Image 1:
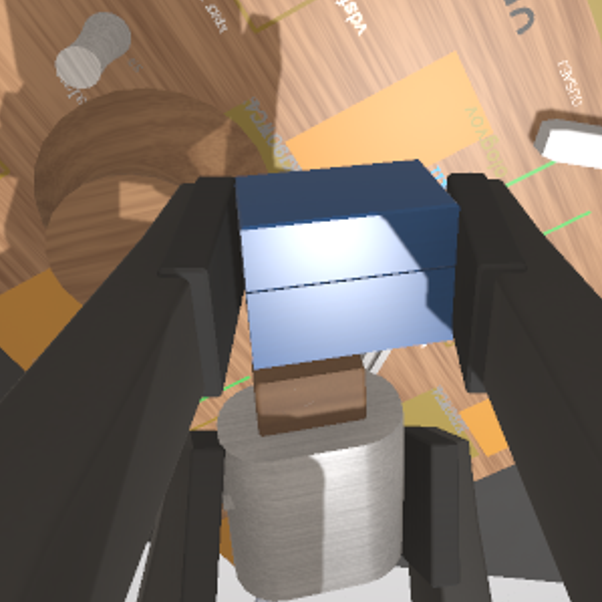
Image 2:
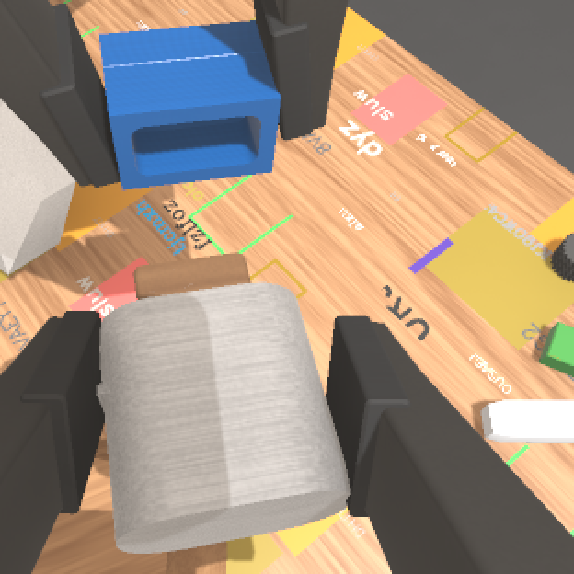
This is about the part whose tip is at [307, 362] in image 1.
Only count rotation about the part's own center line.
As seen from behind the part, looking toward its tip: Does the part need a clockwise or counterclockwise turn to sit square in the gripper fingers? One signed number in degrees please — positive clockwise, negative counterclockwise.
0
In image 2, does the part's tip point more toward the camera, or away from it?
away
